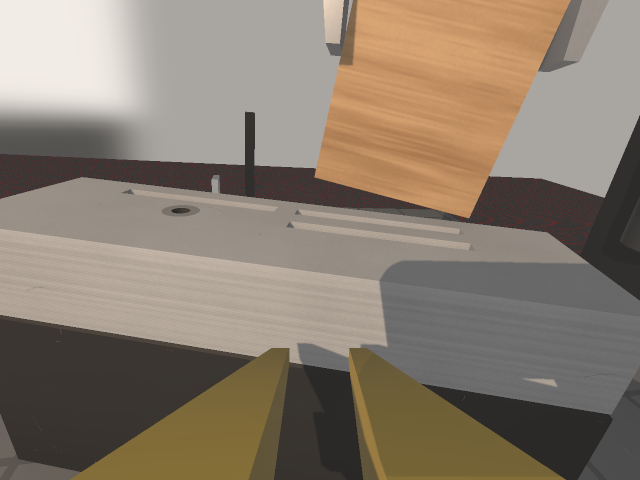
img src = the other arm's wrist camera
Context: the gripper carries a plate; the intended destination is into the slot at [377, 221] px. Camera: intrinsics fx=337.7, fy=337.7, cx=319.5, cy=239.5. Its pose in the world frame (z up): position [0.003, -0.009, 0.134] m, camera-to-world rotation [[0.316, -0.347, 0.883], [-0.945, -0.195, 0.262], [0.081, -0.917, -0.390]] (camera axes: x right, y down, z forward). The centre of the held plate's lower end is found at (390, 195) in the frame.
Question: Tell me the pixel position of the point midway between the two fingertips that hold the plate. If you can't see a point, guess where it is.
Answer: (442, 58)

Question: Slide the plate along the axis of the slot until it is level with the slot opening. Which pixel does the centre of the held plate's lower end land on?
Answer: (387, 214)

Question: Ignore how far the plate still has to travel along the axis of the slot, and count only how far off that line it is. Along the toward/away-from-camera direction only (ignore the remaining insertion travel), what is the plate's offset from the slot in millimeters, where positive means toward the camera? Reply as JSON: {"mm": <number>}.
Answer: {"mm": -9.3}

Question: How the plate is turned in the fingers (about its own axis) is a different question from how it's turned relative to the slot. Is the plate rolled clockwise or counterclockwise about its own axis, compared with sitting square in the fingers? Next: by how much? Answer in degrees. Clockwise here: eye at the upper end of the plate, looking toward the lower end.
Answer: clockwise, 1°

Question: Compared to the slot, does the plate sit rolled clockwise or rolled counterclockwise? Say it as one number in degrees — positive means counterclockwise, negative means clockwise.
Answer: -1

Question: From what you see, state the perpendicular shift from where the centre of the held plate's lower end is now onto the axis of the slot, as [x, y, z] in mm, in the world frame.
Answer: [-9.6, 2.1, 0.0]

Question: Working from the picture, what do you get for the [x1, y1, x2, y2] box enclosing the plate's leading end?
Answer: [314, 174, 468, 218]

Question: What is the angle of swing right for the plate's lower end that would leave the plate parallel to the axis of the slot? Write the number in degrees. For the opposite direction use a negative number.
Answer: +9

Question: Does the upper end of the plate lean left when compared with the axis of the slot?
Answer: no

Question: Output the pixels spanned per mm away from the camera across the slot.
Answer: 0.9

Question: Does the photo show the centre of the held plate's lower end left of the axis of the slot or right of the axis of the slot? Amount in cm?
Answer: right, 0.31 cm

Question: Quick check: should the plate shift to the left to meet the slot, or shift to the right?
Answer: It should shift to the left.

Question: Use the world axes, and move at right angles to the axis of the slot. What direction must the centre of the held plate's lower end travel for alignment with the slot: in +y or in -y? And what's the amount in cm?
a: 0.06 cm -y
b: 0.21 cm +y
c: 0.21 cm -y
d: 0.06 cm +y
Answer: b

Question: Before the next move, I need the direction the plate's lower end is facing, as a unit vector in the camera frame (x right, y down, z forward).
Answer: [-0.21, 0.86, 0.46]

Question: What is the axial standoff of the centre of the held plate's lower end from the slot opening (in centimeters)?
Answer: 0.72 cm

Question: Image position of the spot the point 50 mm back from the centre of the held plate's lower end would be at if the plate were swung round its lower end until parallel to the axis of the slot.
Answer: (417, 35)

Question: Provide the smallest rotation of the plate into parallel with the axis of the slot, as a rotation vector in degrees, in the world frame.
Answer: [-9, 2, 0]

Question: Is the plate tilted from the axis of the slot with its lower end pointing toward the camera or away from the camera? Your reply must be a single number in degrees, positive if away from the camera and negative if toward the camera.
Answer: +3

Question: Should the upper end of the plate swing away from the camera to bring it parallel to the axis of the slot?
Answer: yes

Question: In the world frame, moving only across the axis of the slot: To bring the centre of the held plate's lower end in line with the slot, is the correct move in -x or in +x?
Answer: -x
